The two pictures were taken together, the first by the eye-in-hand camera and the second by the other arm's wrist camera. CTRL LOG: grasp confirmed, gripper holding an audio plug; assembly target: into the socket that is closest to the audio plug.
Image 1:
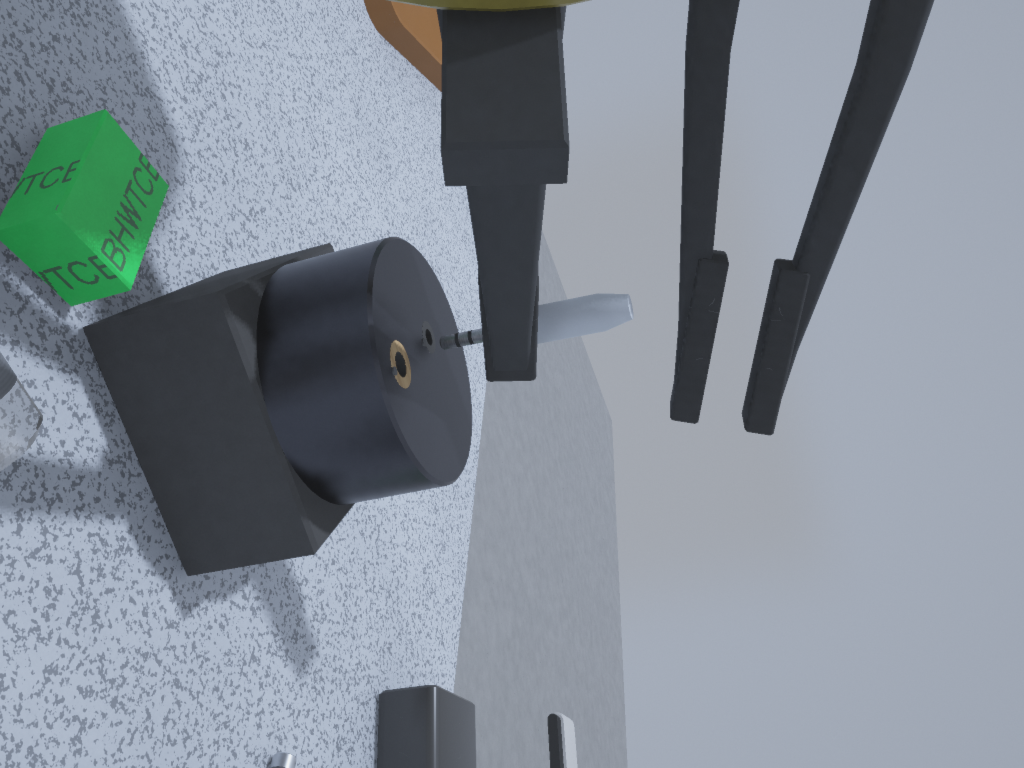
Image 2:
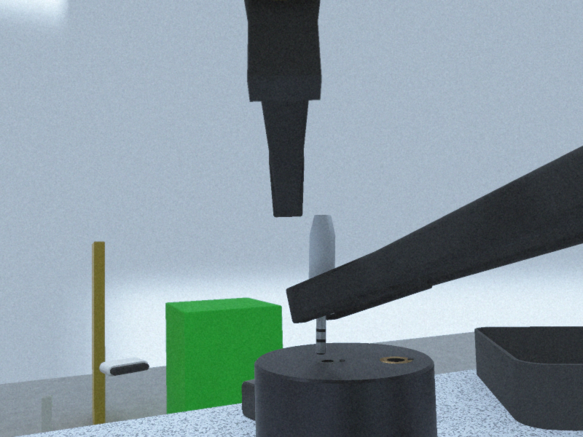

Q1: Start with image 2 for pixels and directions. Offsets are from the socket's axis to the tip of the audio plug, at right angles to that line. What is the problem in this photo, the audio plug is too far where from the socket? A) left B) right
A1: A

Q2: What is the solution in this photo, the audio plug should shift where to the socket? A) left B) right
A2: B

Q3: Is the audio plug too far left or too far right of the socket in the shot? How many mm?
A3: Left, 2.3 mm

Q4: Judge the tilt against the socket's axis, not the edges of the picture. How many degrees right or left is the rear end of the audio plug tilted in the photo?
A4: 3° right.

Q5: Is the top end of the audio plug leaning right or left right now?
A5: Right

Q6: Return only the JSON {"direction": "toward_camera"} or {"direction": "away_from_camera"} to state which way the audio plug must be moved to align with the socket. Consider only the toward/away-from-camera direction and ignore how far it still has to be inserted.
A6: {"direction": "toward_camera"}

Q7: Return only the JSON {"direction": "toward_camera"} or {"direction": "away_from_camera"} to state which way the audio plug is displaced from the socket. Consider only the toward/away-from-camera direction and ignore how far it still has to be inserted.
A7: {"direction": "away_from_camera"}
